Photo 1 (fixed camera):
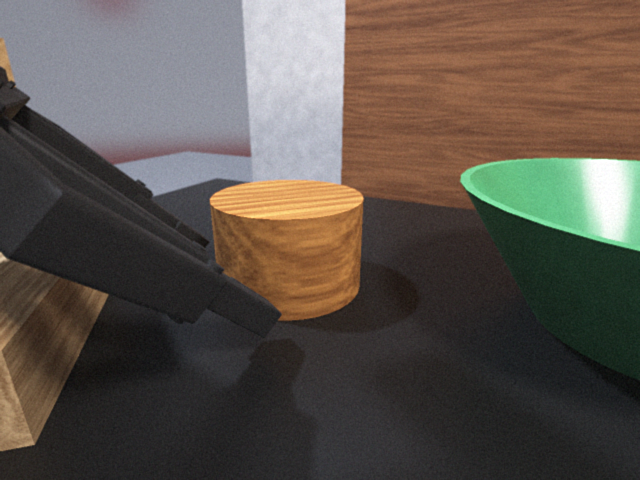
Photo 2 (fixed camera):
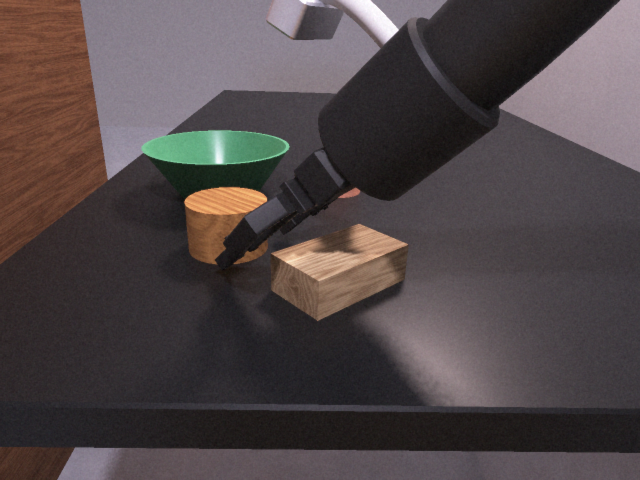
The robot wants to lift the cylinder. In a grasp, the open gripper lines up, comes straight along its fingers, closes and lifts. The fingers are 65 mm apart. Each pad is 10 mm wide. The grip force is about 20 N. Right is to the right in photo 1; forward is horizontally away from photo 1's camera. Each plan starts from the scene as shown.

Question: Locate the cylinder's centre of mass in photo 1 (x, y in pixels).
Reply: (288, 241)

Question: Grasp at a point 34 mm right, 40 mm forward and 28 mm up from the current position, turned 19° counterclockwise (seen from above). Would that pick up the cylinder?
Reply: No.

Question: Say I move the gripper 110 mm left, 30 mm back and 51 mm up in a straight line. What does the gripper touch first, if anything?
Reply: Nothing

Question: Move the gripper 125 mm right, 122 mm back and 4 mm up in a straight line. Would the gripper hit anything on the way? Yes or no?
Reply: Yes

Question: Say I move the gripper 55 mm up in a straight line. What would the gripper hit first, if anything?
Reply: Nothing
